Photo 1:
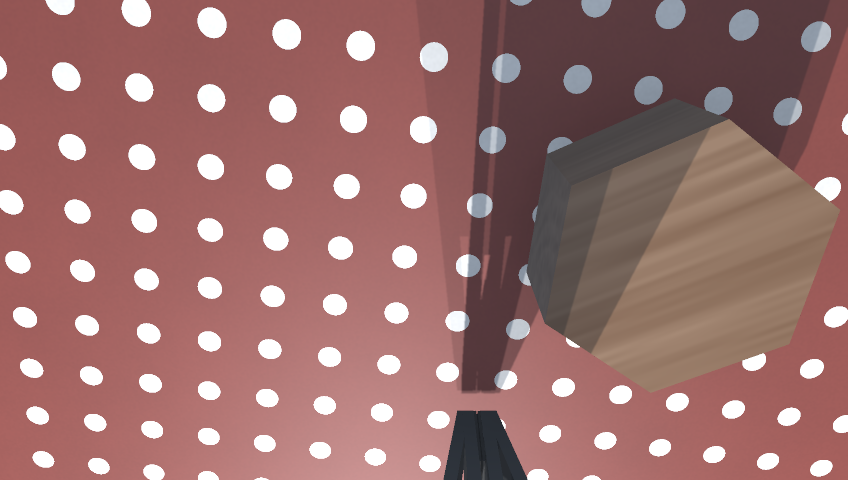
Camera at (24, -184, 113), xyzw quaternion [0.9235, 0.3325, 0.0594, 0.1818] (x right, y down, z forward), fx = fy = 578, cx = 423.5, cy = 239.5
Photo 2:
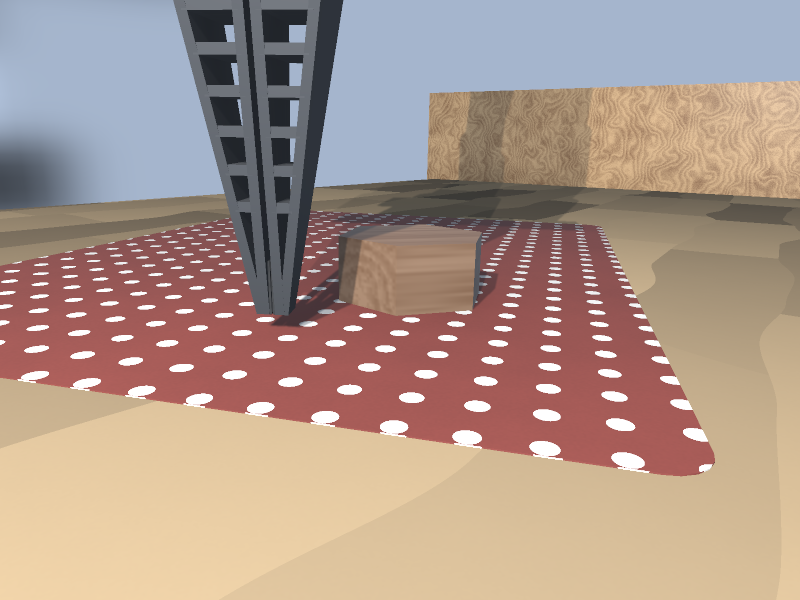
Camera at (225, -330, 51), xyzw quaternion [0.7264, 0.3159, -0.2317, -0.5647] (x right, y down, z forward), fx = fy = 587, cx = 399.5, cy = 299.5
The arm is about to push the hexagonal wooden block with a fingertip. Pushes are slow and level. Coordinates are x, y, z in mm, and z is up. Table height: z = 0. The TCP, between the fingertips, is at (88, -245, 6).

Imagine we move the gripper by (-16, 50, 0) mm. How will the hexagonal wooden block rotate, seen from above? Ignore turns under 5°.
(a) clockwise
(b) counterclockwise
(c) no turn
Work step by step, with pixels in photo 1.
The push goes from (476, 422) to (582, 220).
In photo 1, it goes mostly up.
The center of mass is at (662, 245). Projected to the push's height, it's at (652, 235).
The push's line passes left of the center of mass.
Pushing up, left of the center of mass, turns it clockwise.
Answer: a

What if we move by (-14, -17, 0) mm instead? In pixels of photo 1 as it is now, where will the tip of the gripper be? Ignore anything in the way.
(383, 435)
